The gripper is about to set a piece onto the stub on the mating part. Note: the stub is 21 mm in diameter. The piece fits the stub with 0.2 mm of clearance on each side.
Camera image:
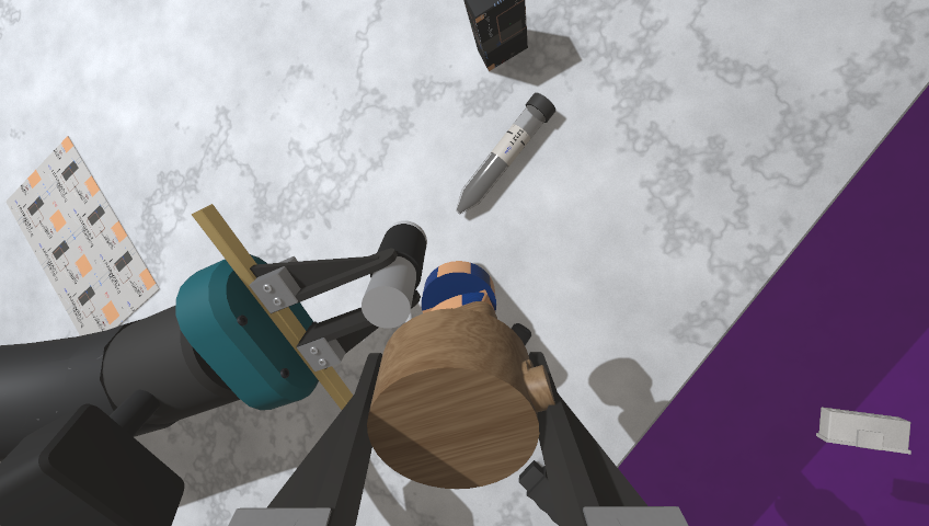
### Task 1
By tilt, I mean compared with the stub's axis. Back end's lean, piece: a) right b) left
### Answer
b
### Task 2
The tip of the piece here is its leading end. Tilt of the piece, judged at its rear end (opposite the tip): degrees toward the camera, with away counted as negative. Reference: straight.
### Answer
-2°
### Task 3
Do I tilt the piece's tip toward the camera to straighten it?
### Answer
No.
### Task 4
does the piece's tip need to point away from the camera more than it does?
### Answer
yes
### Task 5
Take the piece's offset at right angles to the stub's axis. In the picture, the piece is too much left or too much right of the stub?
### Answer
Too much right
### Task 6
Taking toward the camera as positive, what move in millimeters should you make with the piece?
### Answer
-15 mm
